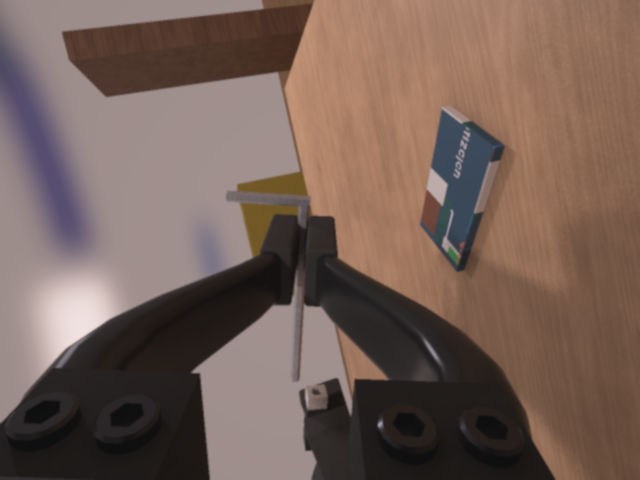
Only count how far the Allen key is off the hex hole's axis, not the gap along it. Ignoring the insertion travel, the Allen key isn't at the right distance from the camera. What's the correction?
Move it farther from the camera.
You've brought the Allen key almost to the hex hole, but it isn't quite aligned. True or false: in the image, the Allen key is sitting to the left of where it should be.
True
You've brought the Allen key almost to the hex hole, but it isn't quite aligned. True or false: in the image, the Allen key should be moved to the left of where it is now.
False
